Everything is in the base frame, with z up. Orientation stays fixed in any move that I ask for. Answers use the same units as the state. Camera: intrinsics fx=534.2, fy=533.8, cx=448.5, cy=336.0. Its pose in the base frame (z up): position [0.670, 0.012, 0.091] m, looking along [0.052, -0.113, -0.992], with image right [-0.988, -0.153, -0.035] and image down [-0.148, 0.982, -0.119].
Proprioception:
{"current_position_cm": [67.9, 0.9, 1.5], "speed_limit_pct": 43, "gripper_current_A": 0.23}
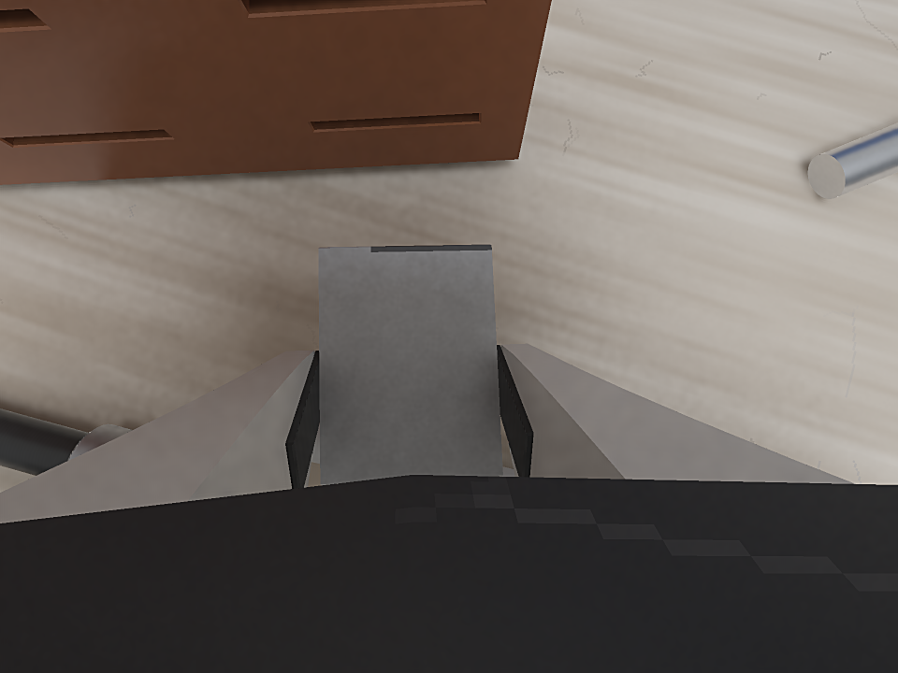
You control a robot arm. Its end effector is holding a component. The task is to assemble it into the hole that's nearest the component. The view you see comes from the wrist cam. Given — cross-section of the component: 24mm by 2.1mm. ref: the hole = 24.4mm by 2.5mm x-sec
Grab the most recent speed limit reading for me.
43%

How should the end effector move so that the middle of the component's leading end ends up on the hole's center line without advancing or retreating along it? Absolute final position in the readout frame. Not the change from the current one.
[68.0, 0.9, 1.5]
